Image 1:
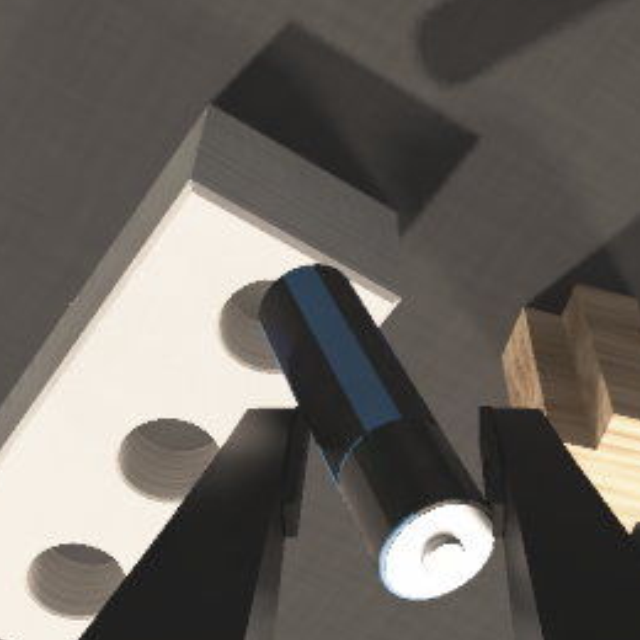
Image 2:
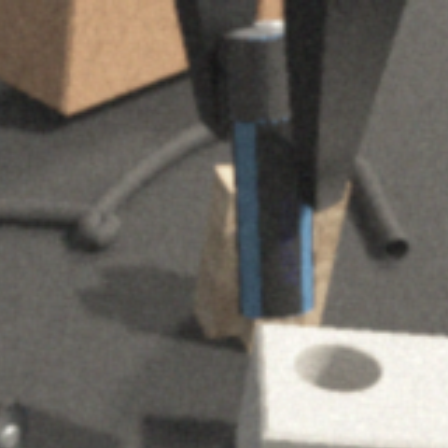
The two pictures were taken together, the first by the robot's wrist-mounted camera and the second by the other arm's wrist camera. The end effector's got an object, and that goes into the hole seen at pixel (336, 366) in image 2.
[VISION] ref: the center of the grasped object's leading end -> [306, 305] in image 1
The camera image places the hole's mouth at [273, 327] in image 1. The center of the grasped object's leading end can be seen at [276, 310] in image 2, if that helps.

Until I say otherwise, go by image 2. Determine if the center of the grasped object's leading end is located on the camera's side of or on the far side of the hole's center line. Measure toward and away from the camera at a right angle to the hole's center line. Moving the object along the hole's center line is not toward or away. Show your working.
Image 2: tip at [276, 310], hole at [336, 366]
Image 1: tip at [306, 305], hole at [273, 327]
Let g be the gap along the axis, d the offset away from image 2's camera, and s the offset to the right in image 2
s ≈ -13.4 mm
In image 2 it looks 8.2 mm out along the axis: 0.84 g + 0.54 d + 0.01 s = 8.2
In image 1 it looks 4.3 mm across the axis (right is positive): 0.8 d - 0.6 s = 4.3
Solving: g = 12.9 mm, d = -4.7 mm
Answer: camera's side
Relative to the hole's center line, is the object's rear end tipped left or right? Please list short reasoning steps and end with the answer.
Tip at [276, 310]
50 mm back along its center line: [267, 30]
If it were straight, that would be at [328, 51]
The difference has a component of 66.2 px left
At about 5.9 px/mm, that's 66.2 / 5.9 = 11.2 mm
Its rear end leans asin(11.2 / 50) = 13° that way, so its tip points right
Answer: left
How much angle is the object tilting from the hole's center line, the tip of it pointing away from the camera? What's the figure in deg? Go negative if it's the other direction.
-14
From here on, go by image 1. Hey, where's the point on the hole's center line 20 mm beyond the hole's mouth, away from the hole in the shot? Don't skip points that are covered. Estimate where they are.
[265, 409]
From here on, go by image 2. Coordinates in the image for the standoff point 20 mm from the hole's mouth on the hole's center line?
[358, 276]
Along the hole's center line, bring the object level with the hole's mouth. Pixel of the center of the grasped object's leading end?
[265, 367]
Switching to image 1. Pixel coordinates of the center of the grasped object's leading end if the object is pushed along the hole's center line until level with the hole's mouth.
[309, 257]
